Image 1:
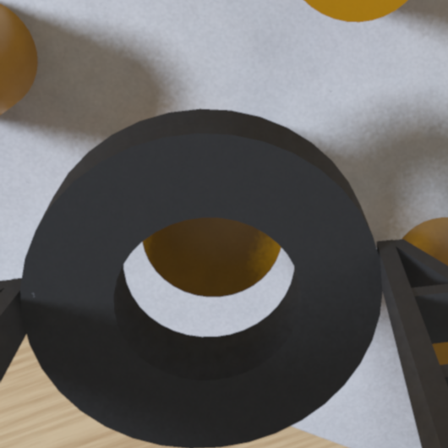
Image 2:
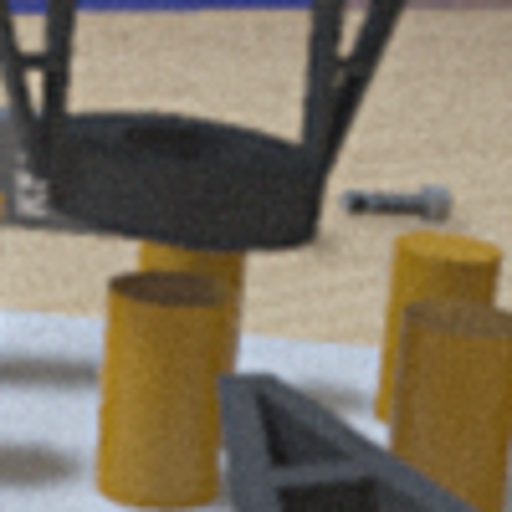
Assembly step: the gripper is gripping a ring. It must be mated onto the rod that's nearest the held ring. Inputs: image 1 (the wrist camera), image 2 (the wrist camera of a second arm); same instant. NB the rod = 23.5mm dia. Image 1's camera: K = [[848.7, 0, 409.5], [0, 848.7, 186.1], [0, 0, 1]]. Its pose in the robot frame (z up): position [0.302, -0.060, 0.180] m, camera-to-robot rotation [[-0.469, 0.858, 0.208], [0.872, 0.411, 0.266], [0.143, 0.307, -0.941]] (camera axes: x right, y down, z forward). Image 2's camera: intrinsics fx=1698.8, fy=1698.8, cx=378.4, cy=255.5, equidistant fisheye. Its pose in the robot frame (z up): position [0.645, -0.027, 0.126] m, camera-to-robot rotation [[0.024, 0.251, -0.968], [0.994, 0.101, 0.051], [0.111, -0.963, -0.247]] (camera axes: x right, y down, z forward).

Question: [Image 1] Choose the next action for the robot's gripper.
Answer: Tilt the ring's back end 3.8° to the left, pivoting on its leading end. Then slide it straight on.
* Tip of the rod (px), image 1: (212, 234)
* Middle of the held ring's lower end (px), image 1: (210, 263)
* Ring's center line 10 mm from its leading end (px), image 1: (209, 293)
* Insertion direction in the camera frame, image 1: [-0.14, -0.31, 0.94]
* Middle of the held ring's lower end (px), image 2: (181, 211)
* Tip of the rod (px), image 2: (171, 288)
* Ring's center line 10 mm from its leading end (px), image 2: (190, 156)
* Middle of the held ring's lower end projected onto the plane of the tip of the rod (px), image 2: (174, 287)
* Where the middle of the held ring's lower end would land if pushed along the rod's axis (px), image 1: (217, 231)
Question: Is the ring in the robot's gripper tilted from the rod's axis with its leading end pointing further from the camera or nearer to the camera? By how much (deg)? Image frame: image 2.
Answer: 1.0° further
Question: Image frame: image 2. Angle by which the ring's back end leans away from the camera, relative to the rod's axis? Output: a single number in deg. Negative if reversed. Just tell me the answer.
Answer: -1.0
